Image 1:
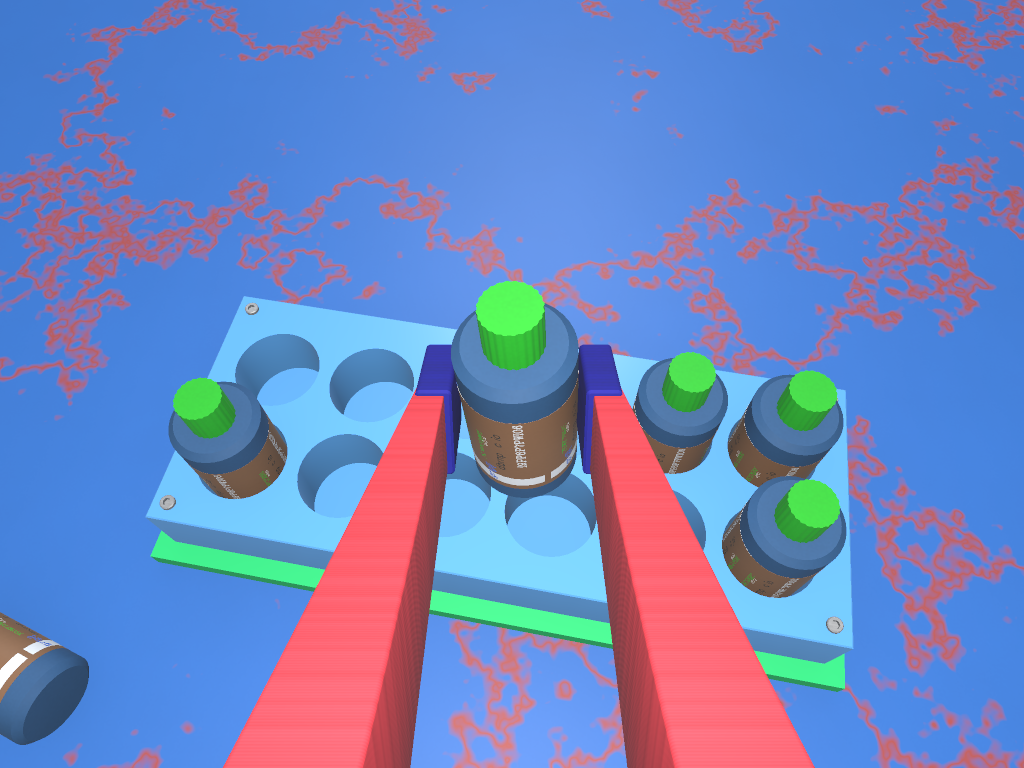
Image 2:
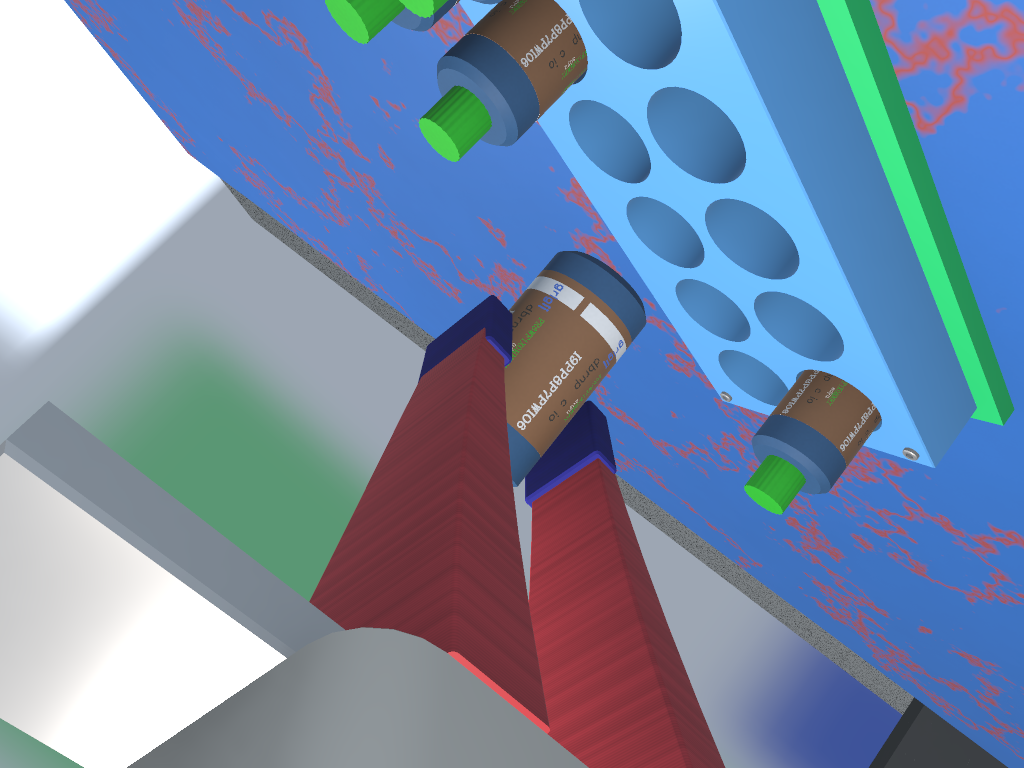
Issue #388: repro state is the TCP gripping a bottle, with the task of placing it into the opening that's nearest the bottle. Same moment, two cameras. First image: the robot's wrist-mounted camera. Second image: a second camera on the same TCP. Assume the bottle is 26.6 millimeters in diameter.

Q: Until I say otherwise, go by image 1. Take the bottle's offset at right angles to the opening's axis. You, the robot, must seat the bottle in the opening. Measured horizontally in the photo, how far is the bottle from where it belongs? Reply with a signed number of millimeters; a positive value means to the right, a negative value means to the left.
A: -8 mm
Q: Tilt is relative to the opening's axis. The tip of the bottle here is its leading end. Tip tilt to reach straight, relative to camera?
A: 2° away from the camera.
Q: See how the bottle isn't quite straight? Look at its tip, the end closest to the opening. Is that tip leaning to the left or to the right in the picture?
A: Right
